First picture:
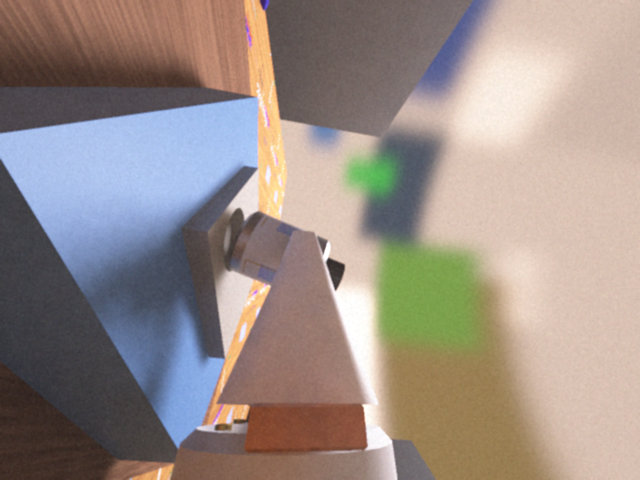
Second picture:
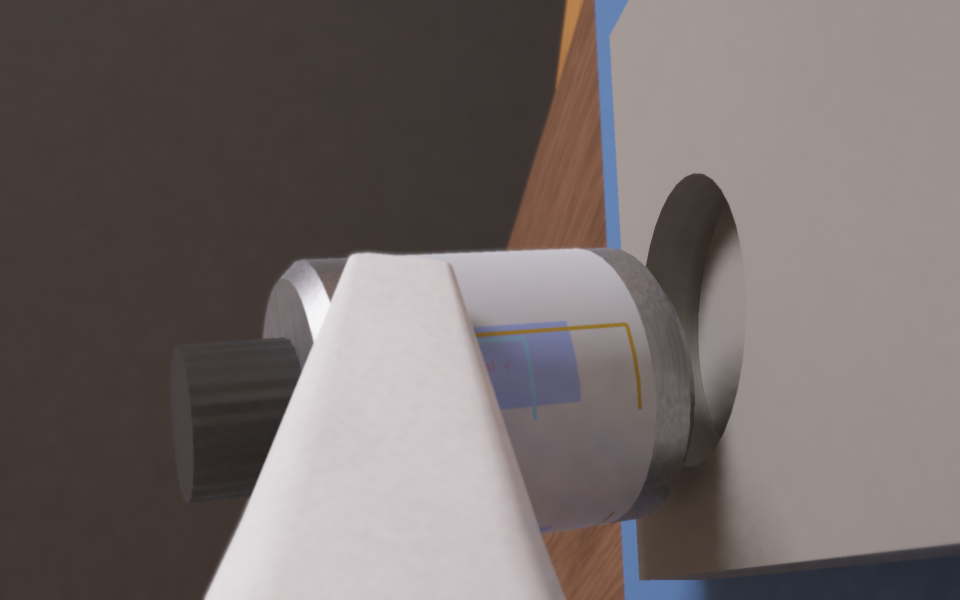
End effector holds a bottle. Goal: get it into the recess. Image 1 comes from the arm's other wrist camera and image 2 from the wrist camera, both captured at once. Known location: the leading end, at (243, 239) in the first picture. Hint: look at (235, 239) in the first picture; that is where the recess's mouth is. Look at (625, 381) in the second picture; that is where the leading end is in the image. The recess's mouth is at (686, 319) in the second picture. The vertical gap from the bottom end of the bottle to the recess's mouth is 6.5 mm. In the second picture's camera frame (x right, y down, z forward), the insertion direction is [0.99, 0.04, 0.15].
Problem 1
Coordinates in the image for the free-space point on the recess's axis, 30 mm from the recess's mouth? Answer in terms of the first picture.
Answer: (287, 246)
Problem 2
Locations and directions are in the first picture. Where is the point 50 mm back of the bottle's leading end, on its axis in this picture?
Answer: (328, 274)
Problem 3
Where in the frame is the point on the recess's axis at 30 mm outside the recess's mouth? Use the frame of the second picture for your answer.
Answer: (452, 311)
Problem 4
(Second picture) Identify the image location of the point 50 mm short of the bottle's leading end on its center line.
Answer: (237, 418)
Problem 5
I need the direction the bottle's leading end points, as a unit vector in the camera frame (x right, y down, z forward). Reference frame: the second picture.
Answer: [0.92, -0.05, 0.39]
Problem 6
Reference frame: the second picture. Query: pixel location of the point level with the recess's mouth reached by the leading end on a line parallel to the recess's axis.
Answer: (673, 382)
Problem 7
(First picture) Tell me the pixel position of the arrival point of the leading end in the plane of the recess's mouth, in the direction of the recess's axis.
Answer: (231, 237)
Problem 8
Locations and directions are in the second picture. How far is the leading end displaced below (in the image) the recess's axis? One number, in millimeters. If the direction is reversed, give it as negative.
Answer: 8.2
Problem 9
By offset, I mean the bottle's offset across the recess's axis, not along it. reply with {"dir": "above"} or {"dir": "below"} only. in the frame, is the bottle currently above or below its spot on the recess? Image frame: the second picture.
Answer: {"dir": "below"}
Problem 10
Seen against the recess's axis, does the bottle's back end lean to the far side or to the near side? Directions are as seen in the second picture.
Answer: near side
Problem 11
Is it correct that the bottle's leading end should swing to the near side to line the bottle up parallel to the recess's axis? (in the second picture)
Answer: yes
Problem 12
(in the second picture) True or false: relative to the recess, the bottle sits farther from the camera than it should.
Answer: True
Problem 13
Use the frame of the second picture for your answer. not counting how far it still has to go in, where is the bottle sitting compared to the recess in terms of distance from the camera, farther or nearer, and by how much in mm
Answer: farther, 4.1 mm
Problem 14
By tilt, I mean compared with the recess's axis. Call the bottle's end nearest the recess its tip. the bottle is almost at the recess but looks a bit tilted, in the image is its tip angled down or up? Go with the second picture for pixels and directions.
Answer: its tip is angled up.
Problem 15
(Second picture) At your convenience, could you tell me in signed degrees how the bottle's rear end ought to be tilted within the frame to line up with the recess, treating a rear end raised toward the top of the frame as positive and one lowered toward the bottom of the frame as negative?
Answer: +6°
